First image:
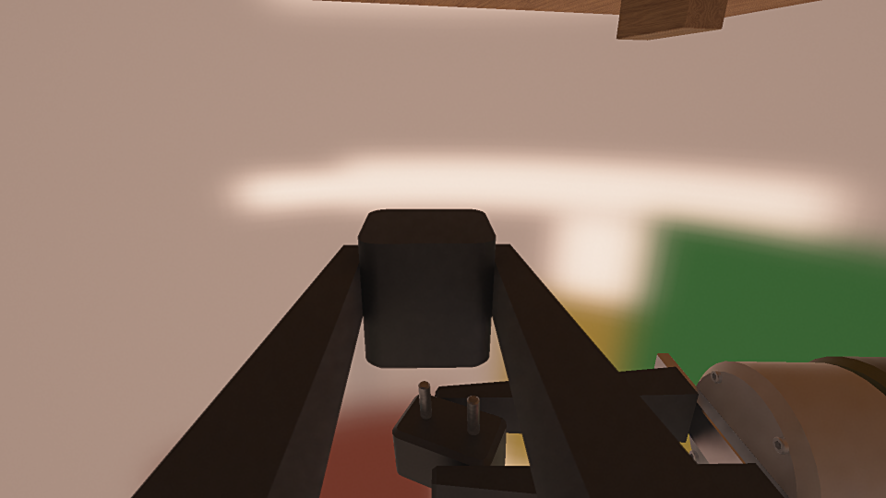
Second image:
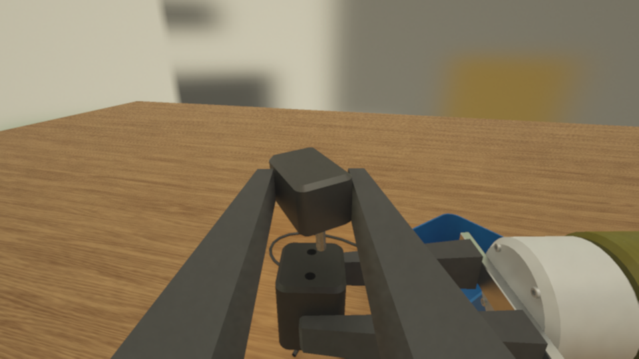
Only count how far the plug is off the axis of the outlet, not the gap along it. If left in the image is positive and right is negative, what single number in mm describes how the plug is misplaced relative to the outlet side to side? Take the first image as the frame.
-6.5 mm

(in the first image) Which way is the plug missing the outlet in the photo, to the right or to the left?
It's missing it to the right.

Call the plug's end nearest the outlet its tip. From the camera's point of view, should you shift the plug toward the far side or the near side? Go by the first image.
The far side

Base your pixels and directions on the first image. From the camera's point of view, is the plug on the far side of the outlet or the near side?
The near side

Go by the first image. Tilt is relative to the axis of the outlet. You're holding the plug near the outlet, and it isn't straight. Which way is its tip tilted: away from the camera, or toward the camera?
toward

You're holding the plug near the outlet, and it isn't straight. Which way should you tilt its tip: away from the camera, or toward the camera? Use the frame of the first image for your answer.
away

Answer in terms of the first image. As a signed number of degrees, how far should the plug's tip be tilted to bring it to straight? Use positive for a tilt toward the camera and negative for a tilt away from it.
-3°

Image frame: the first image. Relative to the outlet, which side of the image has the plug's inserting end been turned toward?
Left

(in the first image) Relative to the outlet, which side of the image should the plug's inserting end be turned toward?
Right
